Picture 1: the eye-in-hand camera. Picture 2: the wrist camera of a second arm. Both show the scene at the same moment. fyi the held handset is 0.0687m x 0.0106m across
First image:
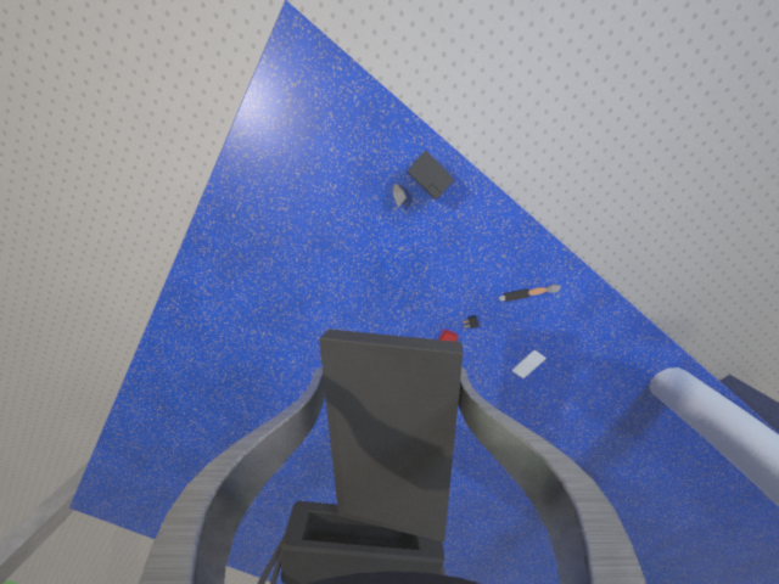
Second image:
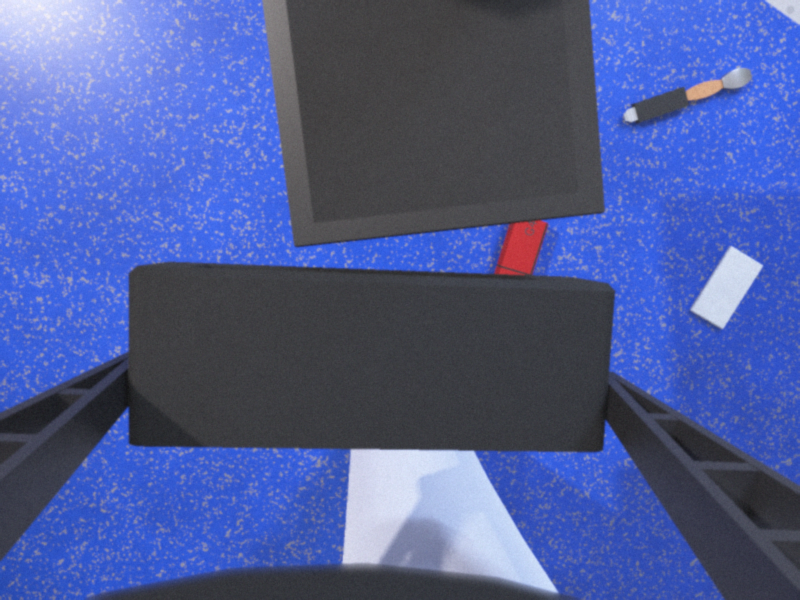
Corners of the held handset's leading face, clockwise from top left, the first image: (344, 500), (444, 523), (443, 541), (339, 515)
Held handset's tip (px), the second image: (445, 230)
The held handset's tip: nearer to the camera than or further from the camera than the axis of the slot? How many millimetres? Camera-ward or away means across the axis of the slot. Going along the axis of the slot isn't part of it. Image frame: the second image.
Further, 3 mm
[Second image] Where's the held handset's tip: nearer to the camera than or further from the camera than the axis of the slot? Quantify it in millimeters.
Further, 3 mm
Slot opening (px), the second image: (368, 271)
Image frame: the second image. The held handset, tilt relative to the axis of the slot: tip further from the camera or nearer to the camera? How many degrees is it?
Further, 1 deg
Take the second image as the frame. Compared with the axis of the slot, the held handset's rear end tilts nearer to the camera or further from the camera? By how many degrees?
Nearer, 1 deg
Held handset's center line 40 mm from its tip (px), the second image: (426, 50)
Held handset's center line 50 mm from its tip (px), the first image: (390, 464)
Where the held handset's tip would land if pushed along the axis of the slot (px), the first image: (388, 529)
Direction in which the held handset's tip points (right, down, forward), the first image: [0.01, 0.94, 0.34]
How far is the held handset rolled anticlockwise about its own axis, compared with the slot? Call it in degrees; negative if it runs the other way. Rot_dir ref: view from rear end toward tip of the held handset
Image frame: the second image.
-12
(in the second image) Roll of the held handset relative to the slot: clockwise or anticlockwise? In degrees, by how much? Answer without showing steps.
Clockwise, 12 deg
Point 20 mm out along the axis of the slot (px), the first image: (366, 509)
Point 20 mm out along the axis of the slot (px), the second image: (371, 181)
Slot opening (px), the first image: (362, 529)
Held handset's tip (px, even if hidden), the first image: (391, 519)
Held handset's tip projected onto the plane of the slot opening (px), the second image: (443, 274)
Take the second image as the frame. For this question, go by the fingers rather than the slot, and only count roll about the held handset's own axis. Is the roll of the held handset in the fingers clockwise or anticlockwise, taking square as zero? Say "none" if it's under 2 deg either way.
Clockwise
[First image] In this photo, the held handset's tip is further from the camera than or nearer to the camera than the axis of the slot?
Further
